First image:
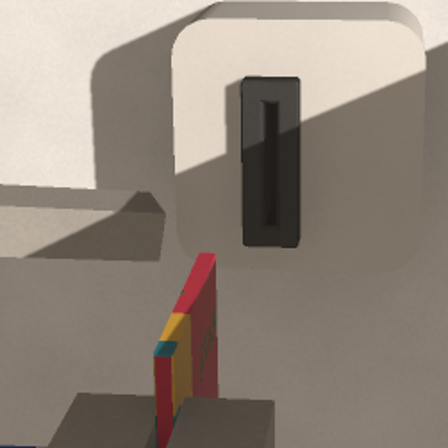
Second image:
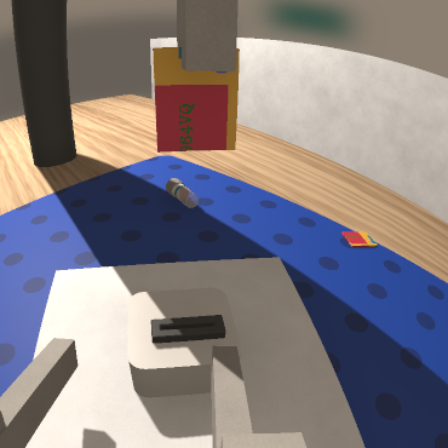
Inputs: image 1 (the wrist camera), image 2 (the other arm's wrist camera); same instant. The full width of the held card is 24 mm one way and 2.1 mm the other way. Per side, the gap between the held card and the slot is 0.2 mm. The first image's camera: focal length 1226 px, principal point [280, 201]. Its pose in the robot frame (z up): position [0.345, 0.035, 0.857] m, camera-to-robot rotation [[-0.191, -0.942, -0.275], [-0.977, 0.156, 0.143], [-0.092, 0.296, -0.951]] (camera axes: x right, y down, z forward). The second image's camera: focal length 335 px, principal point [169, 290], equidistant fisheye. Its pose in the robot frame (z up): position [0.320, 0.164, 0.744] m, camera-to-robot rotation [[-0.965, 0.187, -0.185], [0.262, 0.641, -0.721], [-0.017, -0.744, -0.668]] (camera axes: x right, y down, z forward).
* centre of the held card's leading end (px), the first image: [209, 340]
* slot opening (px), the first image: [269, 166]
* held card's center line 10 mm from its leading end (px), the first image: [197, 372]
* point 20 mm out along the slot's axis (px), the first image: [258, 197]
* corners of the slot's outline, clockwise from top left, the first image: [263, 103], [275, 103], [276, 227], [264, 226]
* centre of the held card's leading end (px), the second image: [196, 149]
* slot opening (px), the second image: [188, 325]
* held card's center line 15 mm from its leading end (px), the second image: [196, 102]
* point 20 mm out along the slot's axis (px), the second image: [189, 292]
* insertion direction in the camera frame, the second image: [0.02, 0.74, 0.67]
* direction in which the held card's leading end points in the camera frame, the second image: [0.03, 0.75, 0.66]
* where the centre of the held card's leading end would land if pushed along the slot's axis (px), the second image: [191, 325]
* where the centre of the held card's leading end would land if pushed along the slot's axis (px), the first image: [270, 173]
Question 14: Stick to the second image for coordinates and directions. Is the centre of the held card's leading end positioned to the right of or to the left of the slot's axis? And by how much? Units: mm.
1.3 mm right
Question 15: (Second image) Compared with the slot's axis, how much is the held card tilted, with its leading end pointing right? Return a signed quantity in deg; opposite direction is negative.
0.7
